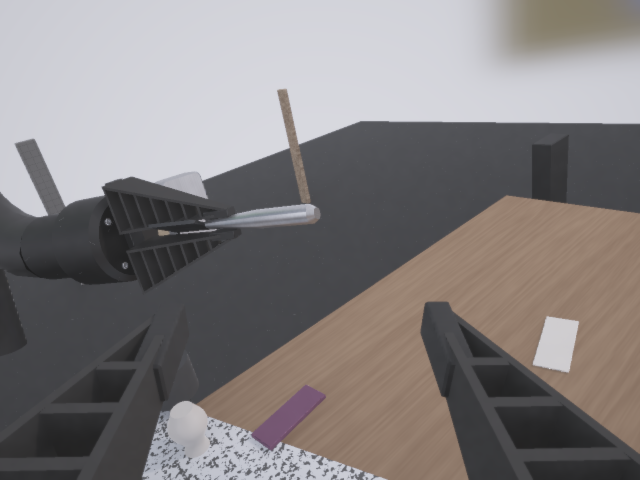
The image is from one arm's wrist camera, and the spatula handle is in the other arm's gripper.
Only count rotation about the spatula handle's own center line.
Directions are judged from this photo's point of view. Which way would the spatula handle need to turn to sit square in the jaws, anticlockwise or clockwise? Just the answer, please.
Anticlockwise
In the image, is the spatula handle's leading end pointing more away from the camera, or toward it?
Toward
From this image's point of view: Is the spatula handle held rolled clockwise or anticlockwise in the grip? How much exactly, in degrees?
27° clockwise
